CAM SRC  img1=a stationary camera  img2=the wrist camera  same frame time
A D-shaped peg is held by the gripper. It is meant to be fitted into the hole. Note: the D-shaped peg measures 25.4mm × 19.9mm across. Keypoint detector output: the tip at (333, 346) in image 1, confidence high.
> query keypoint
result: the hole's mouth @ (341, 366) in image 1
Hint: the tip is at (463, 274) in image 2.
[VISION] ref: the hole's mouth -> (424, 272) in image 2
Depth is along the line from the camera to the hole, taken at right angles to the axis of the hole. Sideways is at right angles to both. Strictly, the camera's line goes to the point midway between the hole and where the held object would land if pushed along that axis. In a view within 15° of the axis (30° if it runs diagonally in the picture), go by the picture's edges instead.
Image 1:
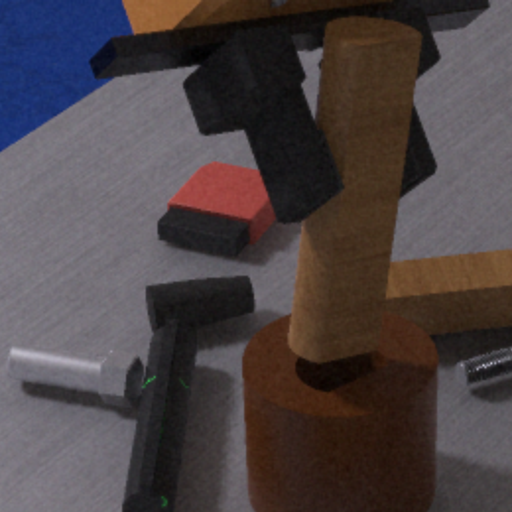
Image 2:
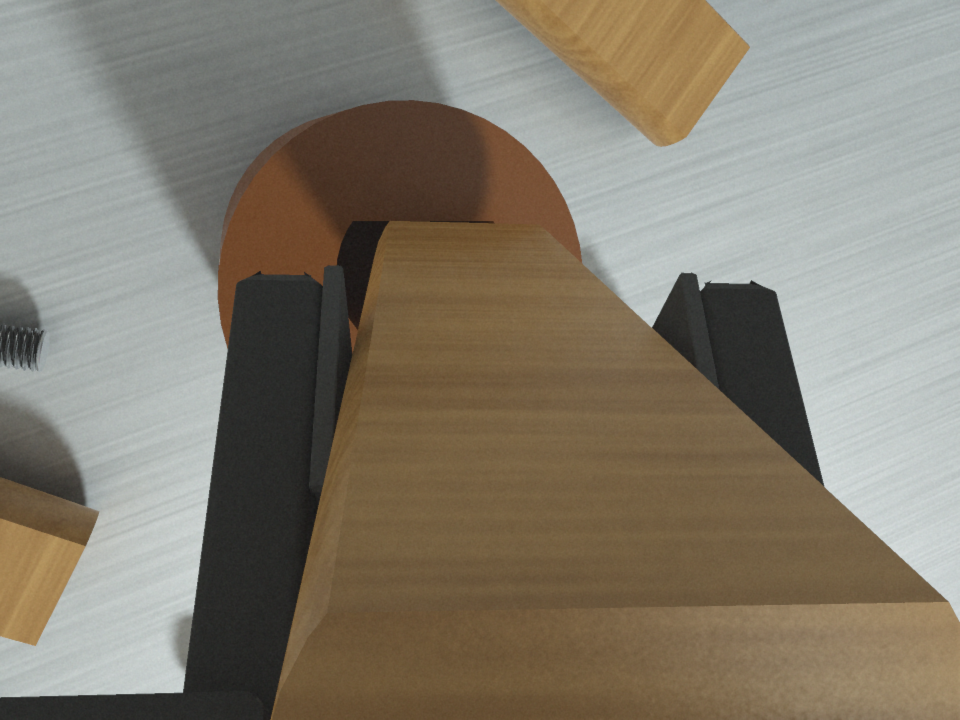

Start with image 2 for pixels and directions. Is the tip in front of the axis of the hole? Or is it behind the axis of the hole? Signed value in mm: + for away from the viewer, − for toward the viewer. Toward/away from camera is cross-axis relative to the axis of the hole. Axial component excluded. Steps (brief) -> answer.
Image 2: tip at (463, 274), hole at (424, 272)
Image 1: tip at (333, 346), hole at (341, 366)
Let g be the gap along the axis, d the offset away from image 2's camera, and s the offset downward in image 2
s ≈ -2.8 mm
In image 2 it looks 4.7 mm out along the axis: 0.26 g + 0.96 d + 0.04 s = 4.7
In image 1 it looks 5.7 mm out along the axis: 0.82 g - 0.06 d + 0.57 s = 5.7
Solving: g = 9.1 mm, d = 2.6 mm
Final answer: 2.6
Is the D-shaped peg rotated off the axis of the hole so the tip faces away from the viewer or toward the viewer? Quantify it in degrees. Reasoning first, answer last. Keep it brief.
Tip at (463, 274)
50 mm back along its center line: (503, 395)
If it were straight, that would be at (623, 362)
The difference has a component of 79.2 px toward the viewer
At about 10.74 px/mm, that's 79.2 / 10.74 = 7.4 mm
Its back end leans asin(7.4 / 50) = 9° that way, so its tip points away from the viewer
Final answer: 9° away
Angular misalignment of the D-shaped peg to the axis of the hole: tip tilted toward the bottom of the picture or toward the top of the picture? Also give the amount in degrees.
9° up
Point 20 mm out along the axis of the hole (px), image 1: (340, 307)
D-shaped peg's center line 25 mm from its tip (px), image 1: (343, 263)
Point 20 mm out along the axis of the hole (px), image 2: (459, 295)
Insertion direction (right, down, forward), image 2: [-0.29, -0.25, 0.93]
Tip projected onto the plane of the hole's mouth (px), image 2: (448, 265)
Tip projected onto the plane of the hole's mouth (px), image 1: (333, 372)
